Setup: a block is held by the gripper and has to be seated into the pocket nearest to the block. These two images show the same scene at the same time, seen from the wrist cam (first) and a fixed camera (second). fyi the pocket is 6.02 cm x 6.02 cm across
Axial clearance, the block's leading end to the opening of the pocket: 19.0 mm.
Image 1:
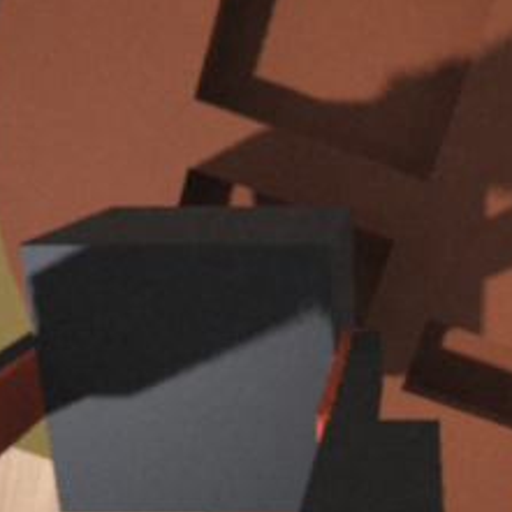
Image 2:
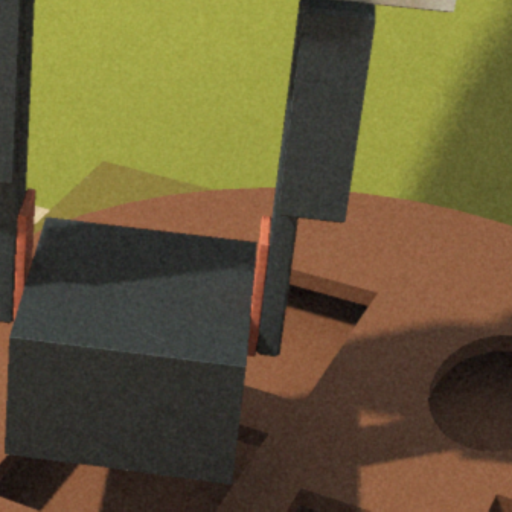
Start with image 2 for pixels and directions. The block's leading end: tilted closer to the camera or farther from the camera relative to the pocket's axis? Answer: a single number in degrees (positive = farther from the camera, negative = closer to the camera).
+1
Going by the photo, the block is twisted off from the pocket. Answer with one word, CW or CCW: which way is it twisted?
CCW
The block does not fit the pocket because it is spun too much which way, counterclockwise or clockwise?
counterclockwise
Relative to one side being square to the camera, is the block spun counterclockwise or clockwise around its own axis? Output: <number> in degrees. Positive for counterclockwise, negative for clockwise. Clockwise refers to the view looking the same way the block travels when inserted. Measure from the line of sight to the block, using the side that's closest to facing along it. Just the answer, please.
-3
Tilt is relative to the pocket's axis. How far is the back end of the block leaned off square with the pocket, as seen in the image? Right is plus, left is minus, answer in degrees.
2°
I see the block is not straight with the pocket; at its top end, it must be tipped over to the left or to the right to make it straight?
It must be tipped to the left.
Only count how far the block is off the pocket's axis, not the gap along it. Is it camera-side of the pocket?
No.
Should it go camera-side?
Yes.
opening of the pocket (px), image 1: (261, 300)
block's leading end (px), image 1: (240, 318)
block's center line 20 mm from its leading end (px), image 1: (215, 351)
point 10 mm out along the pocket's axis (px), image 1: (250, 313)
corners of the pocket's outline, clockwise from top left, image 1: (188, 166), (394, 240), (328, 423), (136, 357)
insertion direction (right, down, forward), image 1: [0.04, -0.22, 0.97]
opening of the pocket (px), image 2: (126, 460)
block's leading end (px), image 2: (129, 400)
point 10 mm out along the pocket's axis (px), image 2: (127, 431)
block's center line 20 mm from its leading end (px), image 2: (134, 340)
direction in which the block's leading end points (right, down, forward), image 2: [-0.05, 0.88, 0.48]
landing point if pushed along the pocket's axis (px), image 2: (128, 456)
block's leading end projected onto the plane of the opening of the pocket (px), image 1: (261, 294)
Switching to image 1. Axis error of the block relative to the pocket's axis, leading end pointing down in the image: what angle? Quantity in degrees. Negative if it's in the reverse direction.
0
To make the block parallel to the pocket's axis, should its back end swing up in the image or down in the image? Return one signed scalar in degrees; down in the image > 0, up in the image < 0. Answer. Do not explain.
0
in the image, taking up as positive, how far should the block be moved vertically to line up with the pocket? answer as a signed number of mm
-2 mm
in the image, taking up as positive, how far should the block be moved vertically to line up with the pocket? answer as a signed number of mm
-2 mm
